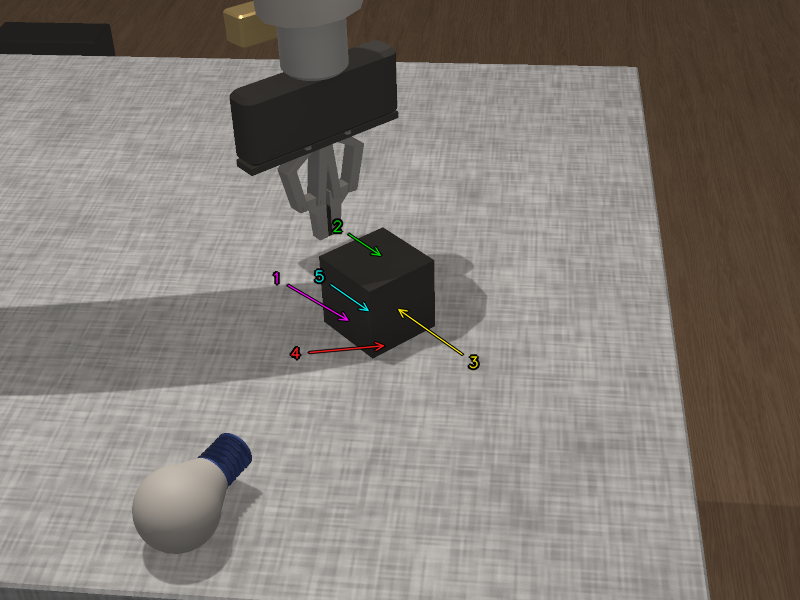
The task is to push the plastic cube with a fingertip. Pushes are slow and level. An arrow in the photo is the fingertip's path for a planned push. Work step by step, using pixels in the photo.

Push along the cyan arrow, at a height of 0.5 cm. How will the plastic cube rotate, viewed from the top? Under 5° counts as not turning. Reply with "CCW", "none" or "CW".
Center of mass: [377, 291]
Path: [330, 284] to [367, 310]
Looking along the push, its line passes 0.1 cm left of the center of mass.
That leaves almost no lever to turn it.
Answer: none
